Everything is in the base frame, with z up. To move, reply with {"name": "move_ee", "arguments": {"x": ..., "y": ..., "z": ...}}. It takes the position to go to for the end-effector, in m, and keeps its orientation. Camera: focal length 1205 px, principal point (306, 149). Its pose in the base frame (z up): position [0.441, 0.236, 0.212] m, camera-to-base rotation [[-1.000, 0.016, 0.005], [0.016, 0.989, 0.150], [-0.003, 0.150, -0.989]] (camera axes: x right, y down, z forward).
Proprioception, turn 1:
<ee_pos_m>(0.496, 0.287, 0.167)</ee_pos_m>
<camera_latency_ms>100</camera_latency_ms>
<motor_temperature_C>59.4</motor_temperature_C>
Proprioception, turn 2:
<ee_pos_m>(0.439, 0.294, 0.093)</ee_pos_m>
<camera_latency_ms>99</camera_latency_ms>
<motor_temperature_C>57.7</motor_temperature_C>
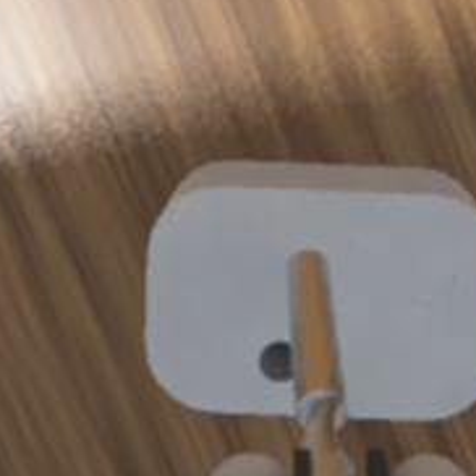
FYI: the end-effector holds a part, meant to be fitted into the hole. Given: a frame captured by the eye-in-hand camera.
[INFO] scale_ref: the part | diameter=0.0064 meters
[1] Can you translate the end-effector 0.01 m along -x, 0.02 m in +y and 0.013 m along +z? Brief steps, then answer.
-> Now at (0.439, 0.294, 0.093)
Move by (-0.010, 0.020, 0.013)
x: 0.439 - 0.010 = 0.429
y: 0.294 + 0.020 = 0.314
z: 0.093 + 0.013 = 0.106
Answer: {"name": "move_ee", "arguments": {"x": 0.429, "y": 0.314, "z": 0.106}}
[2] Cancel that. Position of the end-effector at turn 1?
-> (0.496, 0.287, 0.167)
